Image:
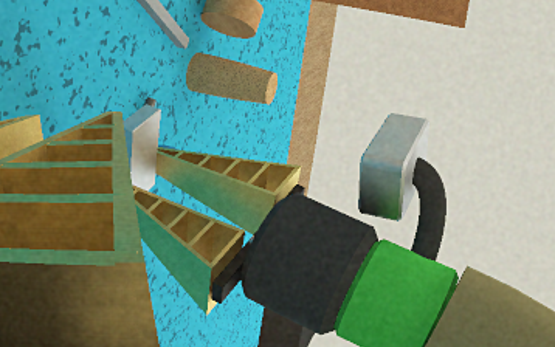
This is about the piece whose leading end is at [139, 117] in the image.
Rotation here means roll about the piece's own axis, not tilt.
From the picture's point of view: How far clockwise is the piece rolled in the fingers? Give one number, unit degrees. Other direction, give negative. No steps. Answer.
-7
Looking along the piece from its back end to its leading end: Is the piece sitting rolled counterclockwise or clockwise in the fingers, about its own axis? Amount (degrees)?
clockwise, 7 deg
